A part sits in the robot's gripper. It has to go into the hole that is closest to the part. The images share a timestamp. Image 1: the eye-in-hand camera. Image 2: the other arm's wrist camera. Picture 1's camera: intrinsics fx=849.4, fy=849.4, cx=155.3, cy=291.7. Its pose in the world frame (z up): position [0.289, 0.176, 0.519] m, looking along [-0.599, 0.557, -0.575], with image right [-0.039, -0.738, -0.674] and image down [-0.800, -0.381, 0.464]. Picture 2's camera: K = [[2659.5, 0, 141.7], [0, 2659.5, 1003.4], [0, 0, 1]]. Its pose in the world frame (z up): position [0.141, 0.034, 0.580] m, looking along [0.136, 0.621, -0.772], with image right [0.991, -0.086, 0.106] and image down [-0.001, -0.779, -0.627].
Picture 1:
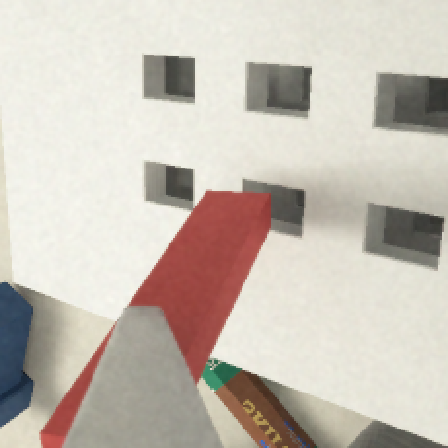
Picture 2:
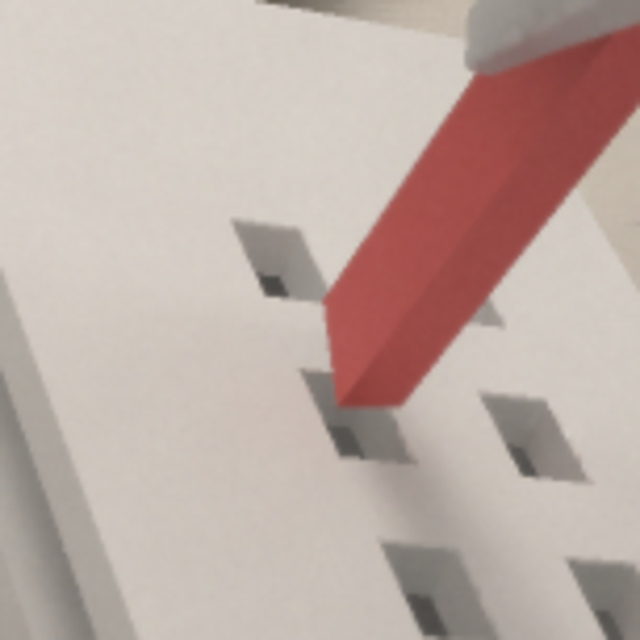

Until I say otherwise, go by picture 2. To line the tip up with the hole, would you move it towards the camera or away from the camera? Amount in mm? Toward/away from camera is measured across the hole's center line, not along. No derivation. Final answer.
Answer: Towards, 3.7 mm
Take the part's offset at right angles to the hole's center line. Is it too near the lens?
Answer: No
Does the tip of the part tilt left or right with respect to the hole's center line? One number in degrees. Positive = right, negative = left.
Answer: -6.5
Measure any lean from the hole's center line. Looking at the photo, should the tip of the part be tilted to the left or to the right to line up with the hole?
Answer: To the right.
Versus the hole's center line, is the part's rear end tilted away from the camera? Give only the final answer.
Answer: No
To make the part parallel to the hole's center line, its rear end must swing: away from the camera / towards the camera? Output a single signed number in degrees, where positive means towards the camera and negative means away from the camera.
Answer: -26.5
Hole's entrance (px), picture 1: x=272, y=207
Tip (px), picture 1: x=238, y=209
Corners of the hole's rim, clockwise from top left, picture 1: x=243, y=179, x=303, y=191, x=301, y=237, x=242, y=223
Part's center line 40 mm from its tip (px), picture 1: x=180, y=310
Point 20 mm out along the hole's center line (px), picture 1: x=203, y=229
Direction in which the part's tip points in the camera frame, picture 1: [0.30, -0.47, 0.83]
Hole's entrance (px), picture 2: x=358, y=416
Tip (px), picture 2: x=361, y=354
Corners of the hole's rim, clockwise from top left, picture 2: x=301, y=370, x=374, y=379, x=415, y=463, x=341, y=455
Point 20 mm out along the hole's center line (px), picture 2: x=432, y=259
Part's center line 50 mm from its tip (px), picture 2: x=552, y=91
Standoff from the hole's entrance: 4.7 mm
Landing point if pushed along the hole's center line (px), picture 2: x=344, y=390
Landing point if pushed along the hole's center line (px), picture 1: x=253, y=204
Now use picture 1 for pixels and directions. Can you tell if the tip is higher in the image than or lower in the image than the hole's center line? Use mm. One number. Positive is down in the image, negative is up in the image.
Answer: -1.7
